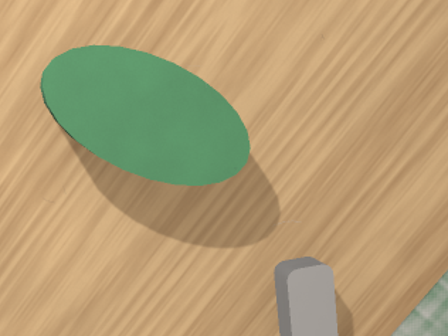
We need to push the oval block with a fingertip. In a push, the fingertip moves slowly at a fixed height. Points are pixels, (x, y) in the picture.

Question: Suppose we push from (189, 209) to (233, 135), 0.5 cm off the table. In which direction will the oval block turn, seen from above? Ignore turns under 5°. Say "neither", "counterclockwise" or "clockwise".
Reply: counterclockwise
